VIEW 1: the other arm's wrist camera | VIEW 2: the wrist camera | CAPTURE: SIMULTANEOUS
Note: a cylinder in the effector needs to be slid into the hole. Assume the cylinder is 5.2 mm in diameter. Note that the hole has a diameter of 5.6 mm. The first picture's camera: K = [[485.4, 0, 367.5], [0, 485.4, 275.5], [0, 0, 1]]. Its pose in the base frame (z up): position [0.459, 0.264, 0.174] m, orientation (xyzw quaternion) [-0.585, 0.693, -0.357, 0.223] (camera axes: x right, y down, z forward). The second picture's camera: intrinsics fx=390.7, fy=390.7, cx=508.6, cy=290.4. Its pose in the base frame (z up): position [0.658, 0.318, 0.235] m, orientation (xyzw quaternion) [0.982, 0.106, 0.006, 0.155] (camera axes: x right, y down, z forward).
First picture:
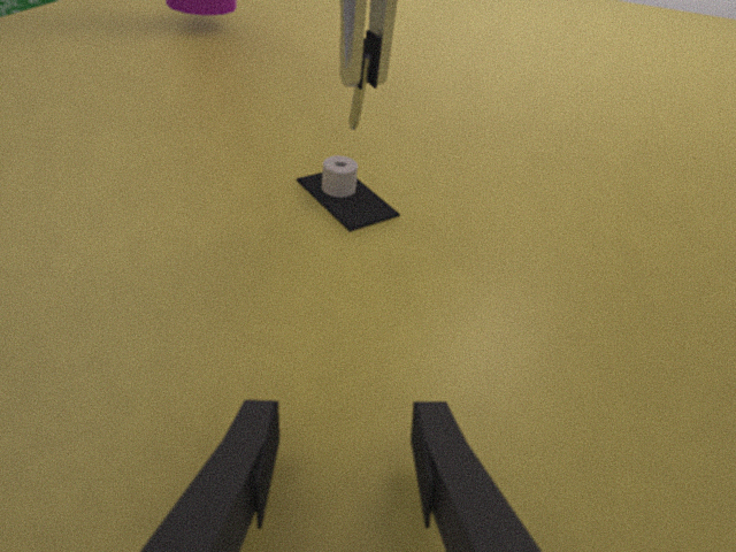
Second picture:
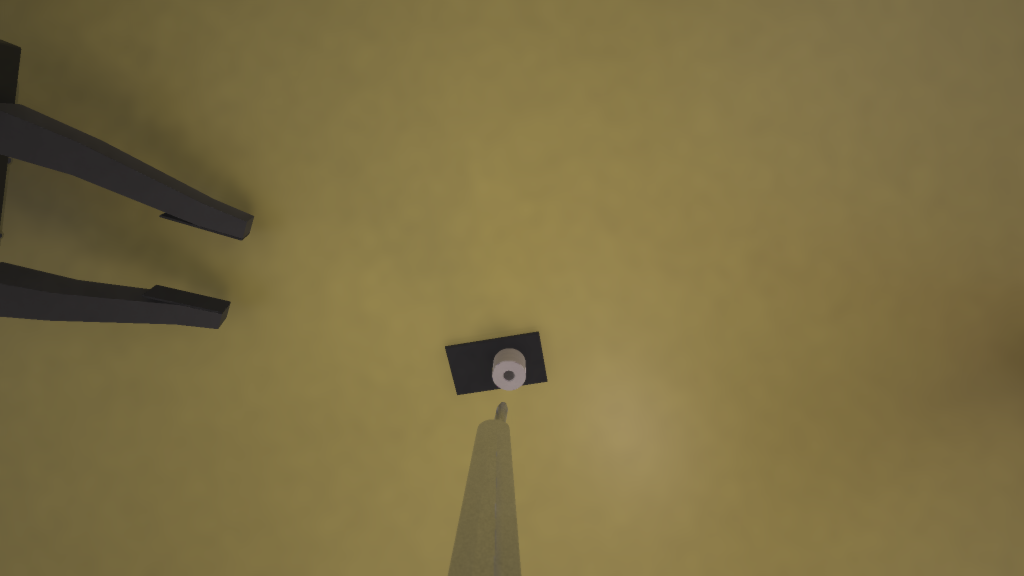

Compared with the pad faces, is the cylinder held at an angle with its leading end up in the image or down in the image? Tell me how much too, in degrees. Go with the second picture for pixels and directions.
up, 4°
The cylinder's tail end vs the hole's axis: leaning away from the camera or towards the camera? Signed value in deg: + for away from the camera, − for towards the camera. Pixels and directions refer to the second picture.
3
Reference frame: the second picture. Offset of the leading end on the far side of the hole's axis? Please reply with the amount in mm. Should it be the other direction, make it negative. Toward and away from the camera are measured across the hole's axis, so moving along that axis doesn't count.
4.0
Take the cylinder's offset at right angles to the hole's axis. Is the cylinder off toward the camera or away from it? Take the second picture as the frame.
away
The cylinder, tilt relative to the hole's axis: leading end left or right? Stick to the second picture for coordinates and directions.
right
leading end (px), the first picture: (352, 128)
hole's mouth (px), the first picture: (340, 163)
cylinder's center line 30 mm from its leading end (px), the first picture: (364, 65)
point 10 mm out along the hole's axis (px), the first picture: (342, 145)
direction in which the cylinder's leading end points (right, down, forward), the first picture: [-0.19, 0.70, 0.69]
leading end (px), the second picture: (503, 404)
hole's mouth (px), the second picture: (508, 375)
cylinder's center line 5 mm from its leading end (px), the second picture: (501, 411)
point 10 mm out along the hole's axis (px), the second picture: (508, 386)
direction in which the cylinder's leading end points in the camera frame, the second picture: [0.11, -0.34, 0.93]
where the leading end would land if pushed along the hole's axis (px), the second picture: (504, 382)
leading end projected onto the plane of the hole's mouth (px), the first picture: (349, 164)
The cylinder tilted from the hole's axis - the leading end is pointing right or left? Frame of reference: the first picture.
left
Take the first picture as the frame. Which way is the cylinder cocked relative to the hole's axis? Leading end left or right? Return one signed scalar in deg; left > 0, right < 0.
4
